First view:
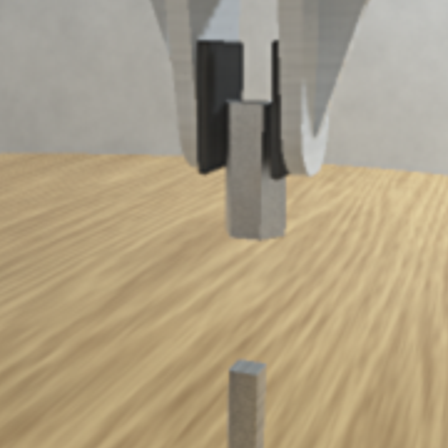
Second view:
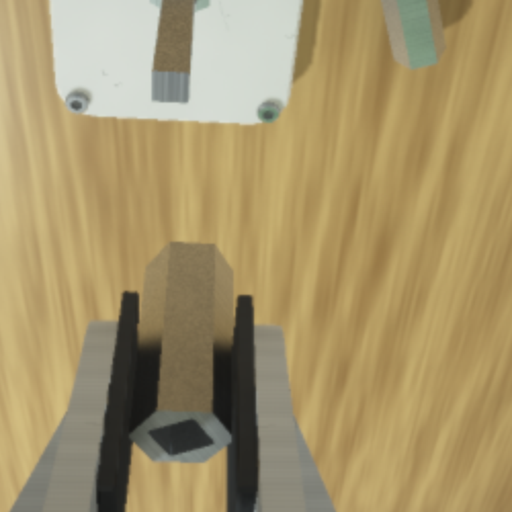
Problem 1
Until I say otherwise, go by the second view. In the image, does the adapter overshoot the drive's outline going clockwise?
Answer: No.
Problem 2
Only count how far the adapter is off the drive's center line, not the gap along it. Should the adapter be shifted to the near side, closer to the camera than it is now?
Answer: Yes
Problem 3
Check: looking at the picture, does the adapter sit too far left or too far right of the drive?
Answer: Too far right
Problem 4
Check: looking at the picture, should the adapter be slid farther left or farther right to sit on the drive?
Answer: Farther left
